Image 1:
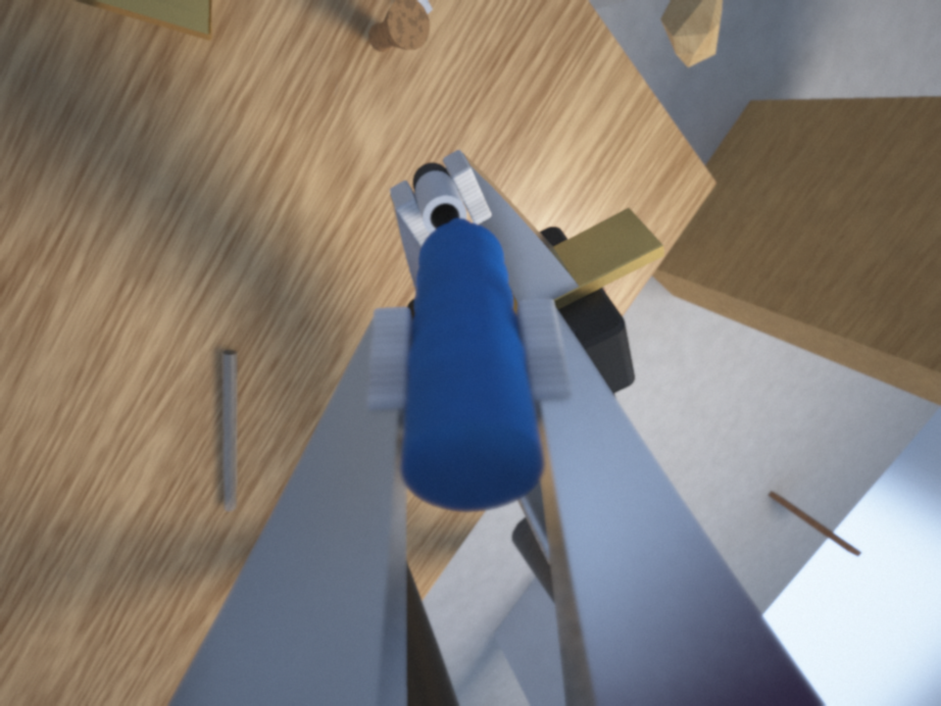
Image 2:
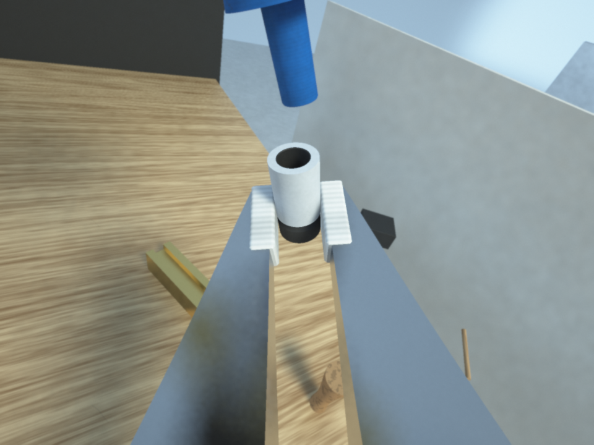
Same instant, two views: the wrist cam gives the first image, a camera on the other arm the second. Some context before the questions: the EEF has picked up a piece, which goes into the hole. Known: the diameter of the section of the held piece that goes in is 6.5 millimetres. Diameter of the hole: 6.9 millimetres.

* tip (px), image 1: (459, 231)
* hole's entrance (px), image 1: (444, 217)
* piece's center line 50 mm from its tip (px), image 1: (468, 382)
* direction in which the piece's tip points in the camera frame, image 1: [-0.04, -0.62, 0.78]
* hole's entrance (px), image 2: (293, 157)
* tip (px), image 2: (300, 100)
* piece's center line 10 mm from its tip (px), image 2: (288, 35)
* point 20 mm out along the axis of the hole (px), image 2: (282, 50)
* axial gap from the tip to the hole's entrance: 11.4 mm
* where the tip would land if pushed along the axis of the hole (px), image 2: (303, 153)
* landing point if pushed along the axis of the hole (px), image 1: (451, 209)
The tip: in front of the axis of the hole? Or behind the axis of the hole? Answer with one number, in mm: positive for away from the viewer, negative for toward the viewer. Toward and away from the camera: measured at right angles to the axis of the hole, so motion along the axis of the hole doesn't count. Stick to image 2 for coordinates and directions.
+1.0
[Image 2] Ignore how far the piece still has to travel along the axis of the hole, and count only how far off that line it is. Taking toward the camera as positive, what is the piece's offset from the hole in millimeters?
-1.0 mm
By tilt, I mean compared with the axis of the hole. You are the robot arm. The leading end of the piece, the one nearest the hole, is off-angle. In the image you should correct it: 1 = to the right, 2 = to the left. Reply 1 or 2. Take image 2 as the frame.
2
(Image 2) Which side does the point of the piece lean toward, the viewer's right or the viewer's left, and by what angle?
The viewer's right, 7°
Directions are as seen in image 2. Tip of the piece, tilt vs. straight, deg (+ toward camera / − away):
7°
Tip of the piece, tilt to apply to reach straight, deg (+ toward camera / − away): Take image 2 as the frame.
-7°
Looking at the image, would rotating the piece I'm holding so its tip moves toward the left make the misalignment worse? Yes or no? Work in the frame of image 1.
No
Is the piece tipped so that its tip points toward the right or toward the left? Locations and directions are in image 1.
Its tip points toward the right.
